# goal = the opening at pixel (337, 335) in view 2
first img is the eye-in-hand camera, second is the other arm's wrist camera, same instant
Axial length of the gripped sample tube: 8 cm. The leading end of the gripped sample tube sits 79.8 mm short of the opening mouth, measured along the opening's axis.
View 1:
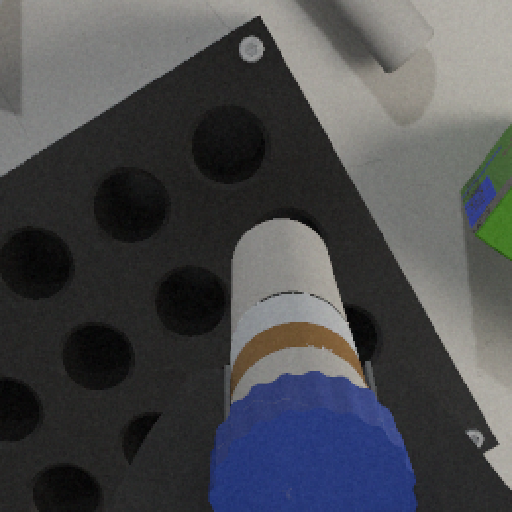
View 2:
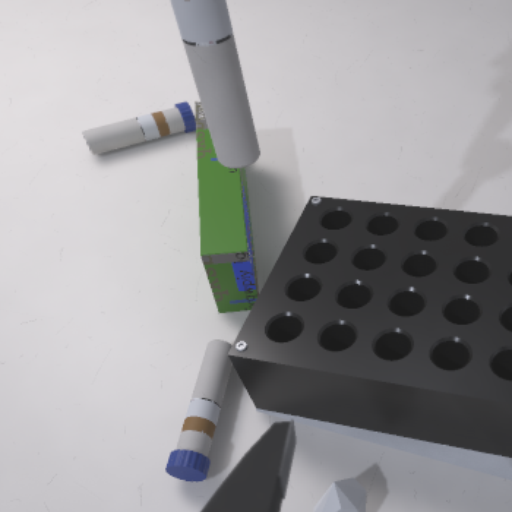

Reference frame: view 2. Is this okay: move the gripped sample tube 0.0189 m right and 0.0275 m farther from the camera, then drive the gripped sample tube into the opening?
No. That move goes the wrong way. Swing the gripped sample tube's rear end 3.7° left, pivoting on its tip. Shift the gripped sample tube 0.0189 m right and 0.0275 m closer to the camera. Then slide it straight in.
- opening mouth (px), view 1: (129, 208)
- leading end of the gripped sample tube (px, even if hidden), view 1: (280, 264)
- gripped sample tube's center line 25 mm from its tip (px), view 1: (287, 313)
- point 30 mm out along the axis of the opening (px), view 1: (115, 231)
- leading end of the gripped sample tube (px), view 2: (239, 157)
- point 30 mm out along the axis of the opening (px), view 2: (326, 290)
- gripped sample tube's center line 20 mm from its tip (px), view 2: (224, 101)
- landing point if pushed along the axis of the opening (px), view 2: (289, 306)
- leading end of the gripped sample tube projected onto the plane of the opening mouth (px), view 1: (267, 192)
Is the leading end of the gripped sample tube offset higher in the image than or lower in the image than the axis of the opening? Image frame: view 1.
higher
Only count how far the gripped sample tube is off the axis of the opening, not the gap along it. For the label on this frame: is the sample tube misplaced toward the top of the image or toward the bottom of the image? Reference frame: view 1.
Top
